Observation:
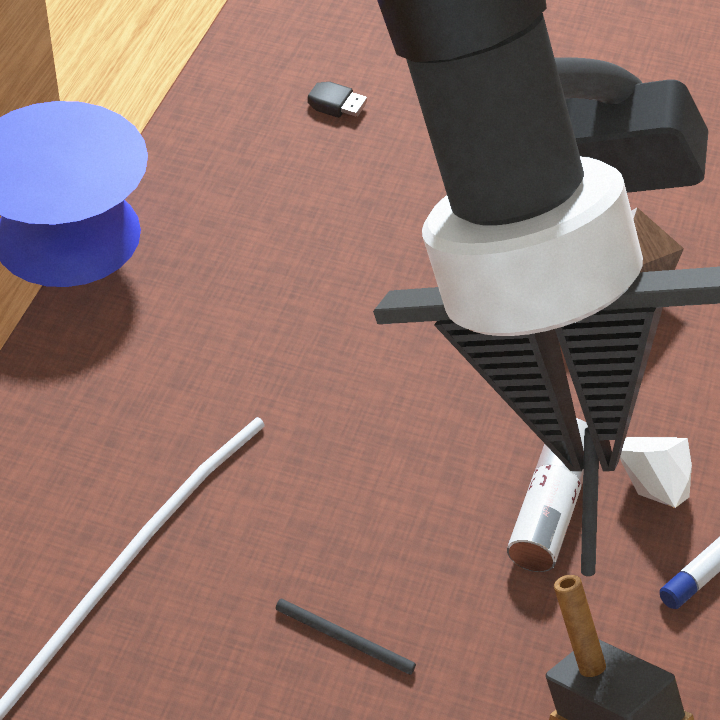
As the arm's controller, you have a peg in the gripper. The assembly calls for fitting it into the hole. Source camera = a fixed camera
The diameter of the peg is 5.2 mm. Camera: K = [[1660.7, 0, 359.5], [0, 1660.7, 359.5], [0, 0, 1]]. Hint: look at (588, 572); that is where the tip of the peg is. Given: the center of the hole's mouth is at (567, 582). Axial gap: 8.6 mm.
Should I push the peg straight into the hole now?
No. Tilt the peg's back end 14 degrees left and 6 degrees farther from the camera, pivoting on its tip. Shift the peg 8 mm left and 10 mm farther from the camera. Then push it straight in.
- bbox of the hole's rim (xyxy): [559, 578, 574, 587]
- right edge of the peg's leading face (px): (595, 571)
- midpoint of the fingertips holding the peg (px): (594, 466)
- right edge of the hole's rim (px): (574, 580)
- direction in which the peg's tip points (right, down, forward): [0.05, 0.85, 0.53]
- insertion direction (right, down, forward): [0.29, 0.85, 0.43]
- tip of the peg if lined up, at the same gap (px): (561, 564)
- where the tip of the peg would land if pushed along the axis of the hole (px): (593, 591)
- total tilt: 15 degrees
